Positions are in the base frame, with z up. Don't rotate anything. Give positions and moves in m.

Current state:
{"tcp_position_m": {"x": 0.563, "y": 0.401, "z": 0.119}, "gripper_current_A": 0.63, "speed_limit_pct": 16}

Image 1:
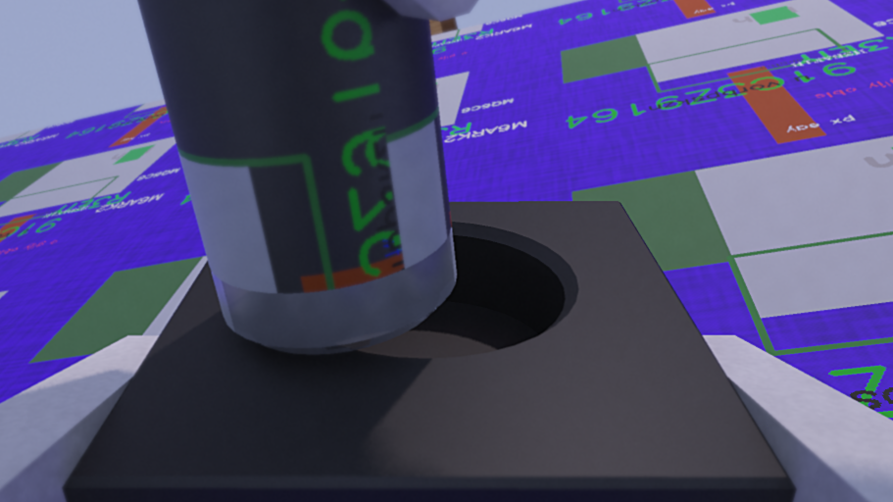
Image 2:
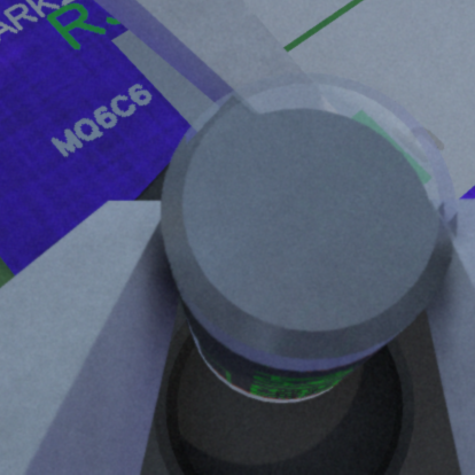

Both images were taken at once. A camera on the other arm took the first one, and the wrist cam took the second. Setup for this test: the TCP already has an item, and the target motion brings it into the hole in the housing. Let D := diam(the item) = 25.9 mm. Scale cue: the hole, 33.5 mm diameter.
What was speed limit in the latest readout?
16%
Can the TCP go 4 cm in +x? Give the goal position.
{"x": 0.603, "y": 0.401, "z": 0.119}
